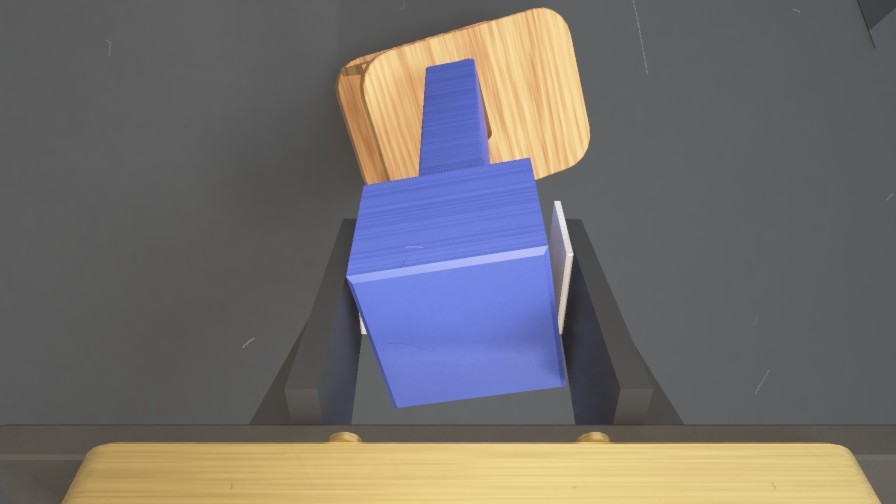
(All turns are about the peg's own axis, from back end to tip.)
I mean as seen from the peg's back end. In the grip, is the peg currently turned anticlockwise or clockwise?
anticlockwise
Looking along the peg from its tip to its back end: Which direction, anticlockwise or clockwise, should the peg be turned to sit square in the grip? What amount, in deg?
anticlockwise, 11°
